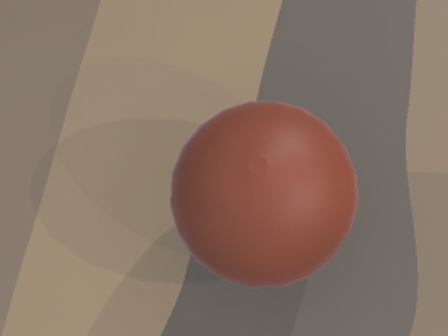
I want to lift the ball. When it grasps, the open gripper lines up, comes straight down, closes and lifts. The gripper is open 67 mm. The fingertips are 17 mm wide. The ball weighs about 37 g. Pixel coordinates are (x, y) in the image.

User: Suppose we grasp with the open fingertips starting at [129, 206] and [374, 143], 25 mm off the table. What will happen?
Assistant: It's held firmly, and lifts cleanly.
